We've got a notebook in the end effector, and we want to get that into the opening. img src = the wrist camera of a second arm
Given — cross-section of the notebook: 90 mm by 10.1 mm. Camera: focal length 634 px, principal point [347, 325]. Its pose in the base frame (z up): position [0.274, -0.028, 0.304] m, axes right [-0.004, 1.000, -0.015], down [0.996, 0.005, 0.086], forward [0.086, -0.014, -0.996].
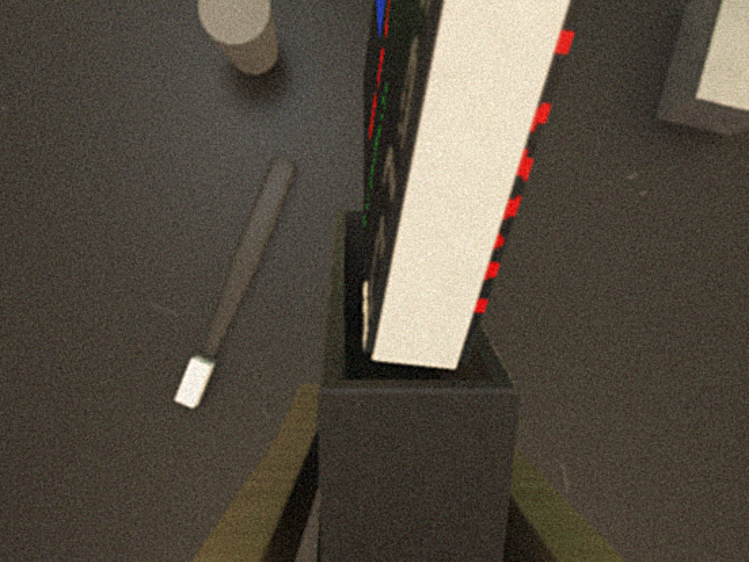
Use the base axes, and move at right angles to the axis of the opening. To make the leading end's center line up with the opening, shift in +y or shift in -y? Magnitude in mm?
-y, 0.3 mm
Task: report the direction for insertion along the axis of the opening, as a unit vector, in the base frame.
[0.96, 0.00, -0.27]
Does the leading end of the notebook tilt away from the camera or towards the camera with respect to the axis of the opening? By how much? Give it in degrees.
Away, 17°
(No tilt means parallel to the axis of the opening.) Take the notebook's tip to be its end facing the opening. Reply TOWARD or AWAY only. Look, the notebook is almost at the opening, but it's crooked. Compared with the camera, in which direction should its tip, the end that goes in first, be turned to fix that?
TOWARD
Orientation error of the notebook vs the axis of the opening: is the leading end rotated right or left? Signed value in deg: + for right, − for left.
-8
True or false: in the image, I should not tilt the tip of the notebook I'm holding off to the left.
True
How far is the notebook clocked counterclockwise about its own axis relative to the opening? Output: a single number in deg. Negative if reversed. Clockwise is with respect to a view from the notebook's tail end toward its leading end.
0
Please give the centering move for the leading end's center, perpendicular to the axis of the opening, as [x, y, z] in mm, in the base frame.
[-2.1, -0.3, -7.6]
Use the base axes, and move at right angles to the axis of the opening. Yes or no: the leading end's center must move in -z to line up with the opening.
Yes
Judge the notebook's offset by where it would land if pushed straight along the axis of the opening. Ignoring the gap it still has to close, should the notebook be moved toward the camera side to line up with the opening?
No
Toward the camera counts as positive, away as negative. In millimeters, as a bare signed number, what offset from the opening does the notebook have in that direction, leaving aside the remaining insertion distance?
7.9
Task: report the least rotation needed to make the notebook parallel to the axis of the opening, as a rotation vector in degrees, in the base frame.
[2, -17, 7]
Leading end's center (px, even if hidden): [395, 169]
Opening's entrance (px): [388, 261]
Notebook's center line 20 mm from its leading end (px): [421, 30]
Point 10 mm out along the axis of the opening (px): [390, 203]
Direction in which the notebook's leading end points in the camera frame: [-0.13, 0.78, 0.61]
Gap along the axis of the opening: 16.5 mm
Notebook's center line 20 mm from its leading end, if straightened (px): [399, 25]
